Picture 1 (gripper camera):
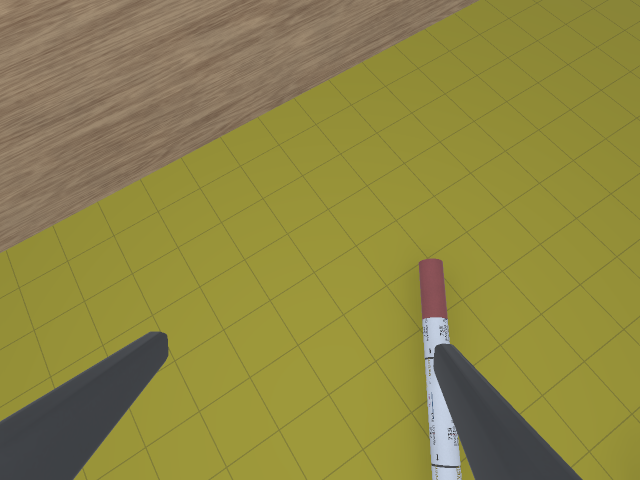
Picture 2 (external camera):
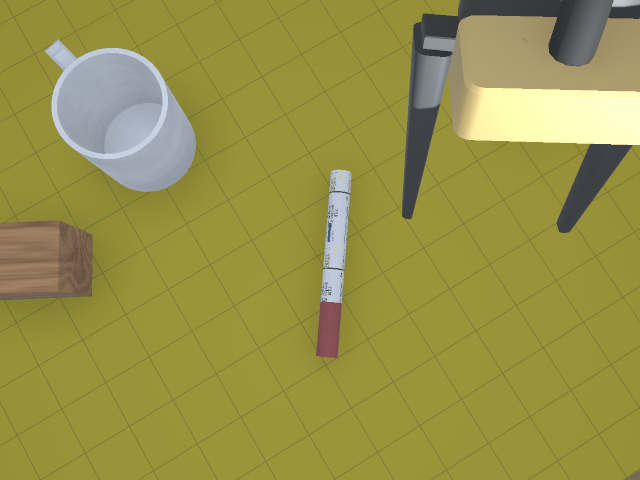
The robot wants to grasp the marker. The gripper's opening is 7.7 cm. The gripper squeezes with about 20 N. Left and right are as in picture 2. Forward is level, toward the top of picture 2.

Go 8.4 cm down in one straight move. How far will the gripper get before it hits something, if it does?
All the way
